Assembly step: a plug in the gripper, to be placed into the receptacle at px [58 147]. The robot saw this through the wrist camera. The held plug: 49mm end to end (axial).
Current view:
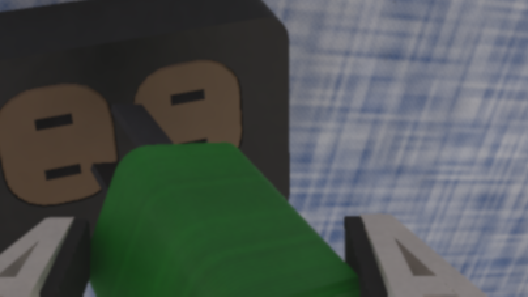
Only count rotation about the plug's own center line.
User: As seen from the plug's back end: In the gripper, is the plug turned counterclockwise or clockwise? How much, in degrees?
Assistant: clockwise, 28°

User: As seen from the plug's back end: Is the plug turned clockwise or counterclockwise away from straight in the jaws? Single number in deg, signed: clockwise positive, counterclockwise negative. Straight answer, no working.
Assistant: 28

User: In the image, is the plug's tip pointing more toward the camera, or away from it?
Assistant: away

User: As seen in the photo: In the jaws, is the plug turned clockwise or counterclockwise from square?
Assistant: clockwise

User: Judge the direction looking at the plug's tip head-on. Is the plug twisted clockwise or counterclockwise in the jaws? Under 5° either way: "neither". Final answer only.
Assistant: counterclockwise
